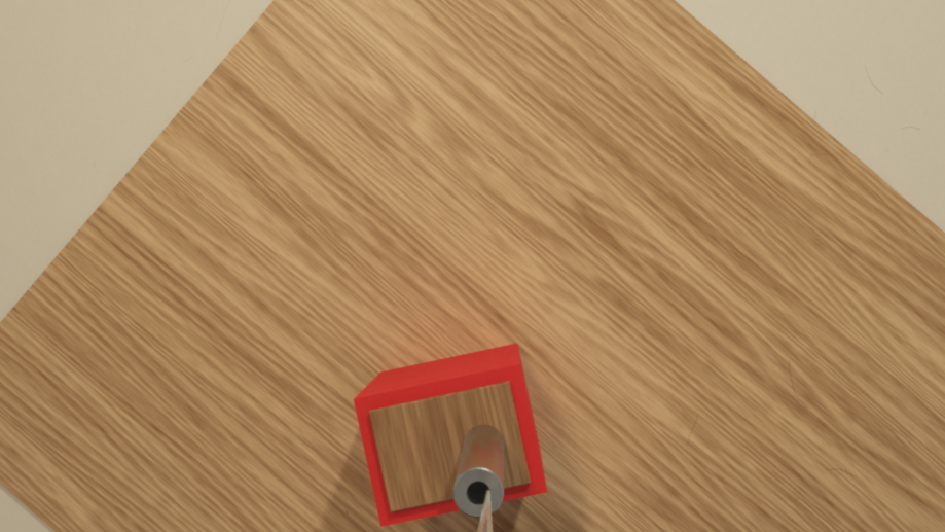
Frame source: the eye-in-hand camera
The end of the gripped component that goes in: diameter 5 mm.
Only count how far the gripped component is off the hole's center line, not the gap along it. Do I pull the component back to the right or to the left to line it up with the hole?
left

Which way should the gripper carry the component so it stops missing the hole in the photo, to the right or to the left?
It should carry it to the left.

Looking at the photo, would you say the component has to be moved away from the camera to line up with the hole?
Yes

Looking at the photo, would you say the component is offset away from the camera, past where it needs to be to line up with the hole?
No

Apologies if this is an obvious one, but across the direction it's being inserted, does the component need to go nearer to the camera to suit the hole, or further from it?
further
